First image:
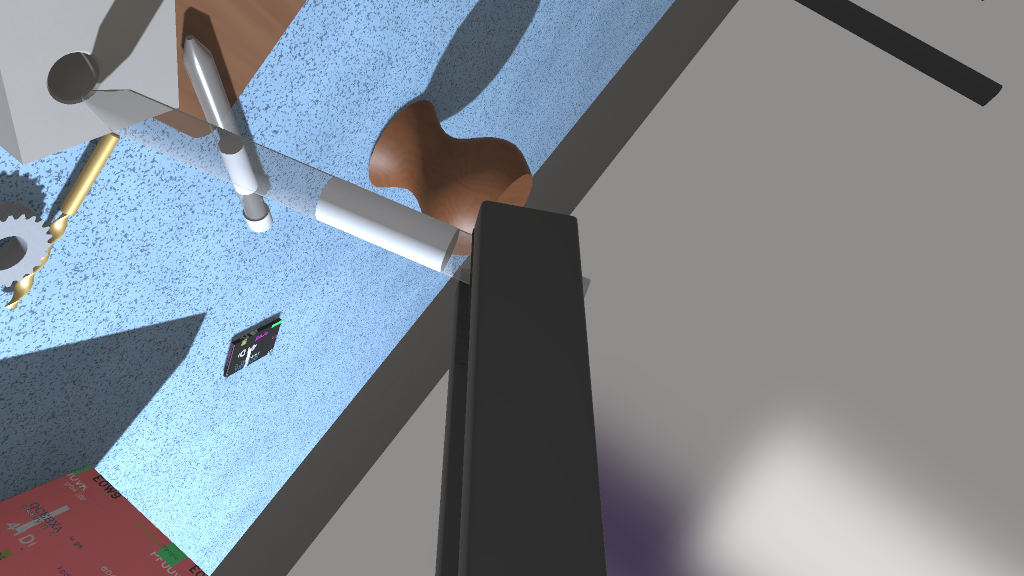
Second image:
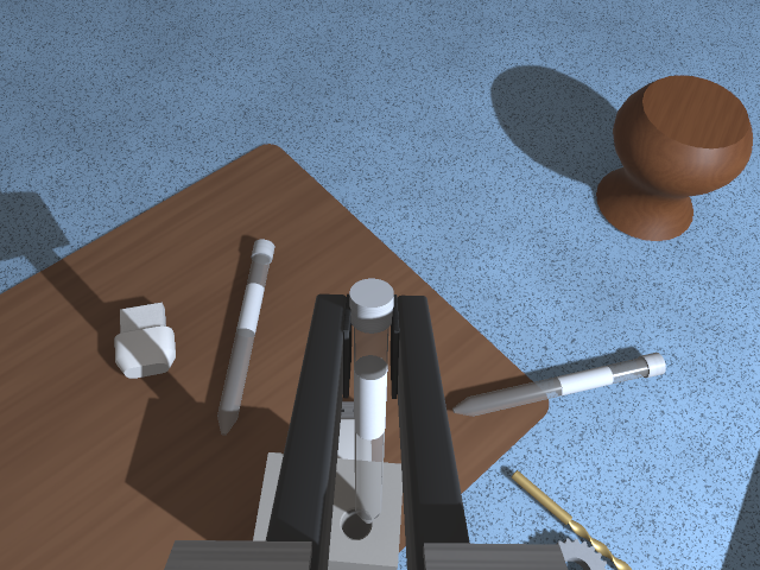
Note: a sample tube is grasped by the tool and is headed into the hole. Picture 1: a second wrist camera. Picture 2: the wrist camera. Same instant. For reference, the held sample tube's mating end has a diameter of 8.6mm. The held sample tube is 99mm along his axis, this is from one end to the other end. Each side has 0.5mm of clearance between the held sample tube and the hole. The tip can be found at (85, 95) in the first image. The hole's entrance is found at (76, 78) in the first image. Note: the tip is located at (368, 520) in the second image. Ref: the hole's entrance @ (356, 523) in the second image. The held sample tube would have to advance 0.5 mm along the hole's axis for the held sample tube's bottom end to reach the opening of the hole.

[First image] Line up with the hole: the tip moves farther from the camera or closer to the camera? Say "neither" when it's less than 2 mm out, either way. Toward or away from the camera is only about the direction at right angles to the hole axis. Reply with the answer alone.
closer

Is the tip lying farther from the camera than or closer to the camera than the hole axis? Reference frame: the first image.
farther

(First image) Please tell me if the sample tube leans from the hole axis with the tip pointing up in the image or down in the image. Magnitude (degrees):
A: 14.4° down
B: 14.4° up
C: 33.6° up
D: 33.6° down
A

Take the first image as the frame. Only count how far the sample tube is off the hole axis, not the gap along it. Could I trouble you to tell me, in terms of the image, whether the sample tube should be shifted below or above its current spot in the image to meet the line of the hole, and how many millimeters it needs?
Above, 1.4 mm

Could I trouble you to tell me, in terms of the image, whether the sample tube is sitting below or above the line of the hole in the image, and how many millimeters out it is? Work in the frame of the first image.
Below, 1.4 mm

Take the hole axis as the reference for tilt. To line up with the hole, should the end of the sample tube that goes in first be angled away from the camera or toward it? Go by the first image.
away

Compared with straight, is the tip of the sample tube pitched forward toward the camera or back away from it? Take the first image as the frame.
The tip is pitched forward toward the camera.
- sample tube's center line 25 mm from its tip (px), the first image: (208, 147)
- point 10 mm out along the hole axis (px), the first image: (113, 107)
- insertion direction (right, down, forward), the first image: [-0.79, -0.58, 0.21]
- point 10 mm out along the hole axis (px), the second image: (356, 515)
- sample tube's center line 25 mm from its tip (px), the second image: (368, 476)
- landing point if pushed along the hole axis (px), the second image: (368, 521)
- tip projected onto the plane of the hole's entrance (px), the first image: (84, 94)
